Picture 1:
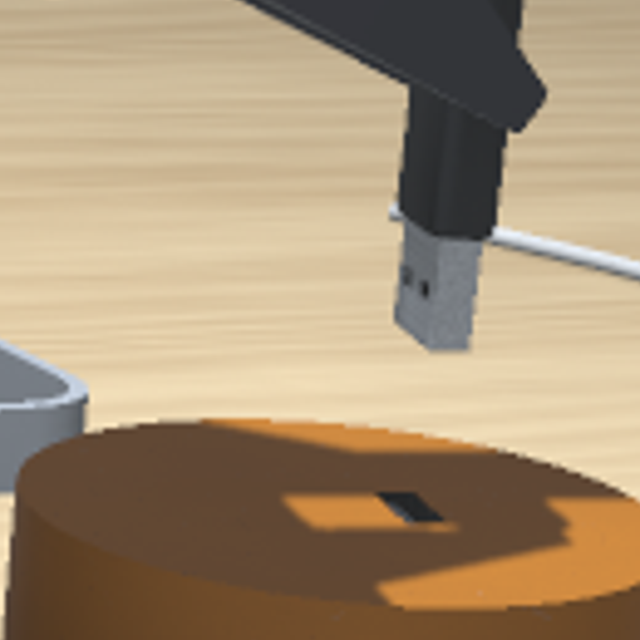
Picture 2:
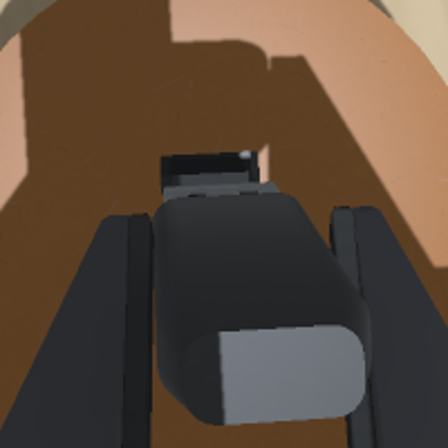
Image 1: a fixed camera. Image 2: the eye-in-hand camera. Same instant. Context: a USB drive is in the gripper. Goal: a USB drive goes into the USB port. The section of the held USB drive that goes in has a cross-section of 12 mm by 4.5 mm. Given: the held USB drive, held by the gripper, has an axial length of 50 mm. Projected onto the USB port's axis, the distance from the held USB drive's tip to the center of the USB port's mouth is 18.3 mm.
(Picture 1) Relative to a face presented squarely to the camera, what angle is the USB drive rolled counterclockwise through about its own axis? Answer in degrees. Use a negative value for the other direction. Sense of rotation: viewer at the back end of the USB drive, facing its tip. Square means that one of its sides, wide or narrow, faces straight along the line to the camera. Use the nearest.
20

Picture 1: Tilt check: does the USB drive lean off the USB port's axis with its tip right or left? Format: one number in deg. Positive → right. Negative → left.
0

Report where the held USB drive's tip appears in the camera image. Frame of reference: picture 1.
(430, 337)

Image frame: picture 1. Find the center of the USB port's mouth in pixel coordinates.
(410, 508)

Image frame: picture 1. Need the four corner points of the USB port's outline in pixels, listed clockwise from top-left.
(371, 491), (414, 492), (450, 525), (407, 524)

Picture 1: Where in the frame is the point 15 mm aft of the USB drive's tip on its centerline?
(447, 195)

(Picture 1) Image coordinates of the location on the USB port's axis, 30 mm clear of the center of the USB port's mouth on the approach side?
(444, 227)

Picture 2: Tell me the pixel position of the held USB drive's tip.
(219, 205)

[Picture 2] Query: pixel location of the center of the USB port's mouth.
(210, 172)

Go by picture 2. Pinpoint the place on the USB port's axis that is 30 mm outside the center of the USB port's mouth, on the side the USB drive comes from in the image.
(228, 230)

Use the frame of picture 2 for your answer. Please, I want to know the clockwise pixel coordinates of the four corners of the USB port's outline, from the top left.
(159, 155), (258, 151), (260, 190), (160, 195)

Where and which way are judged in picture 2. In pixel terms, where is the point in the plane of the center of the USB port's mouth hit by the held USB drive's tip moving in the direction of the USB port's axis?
(209, 173)

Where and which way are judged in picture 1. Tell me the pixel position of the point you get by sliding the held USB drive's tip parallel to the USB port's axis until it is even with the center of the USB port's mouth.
(410, 508)

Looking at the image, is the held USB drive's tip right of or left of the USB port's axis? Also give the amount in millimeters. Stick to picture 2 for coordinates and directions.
0.0 mm
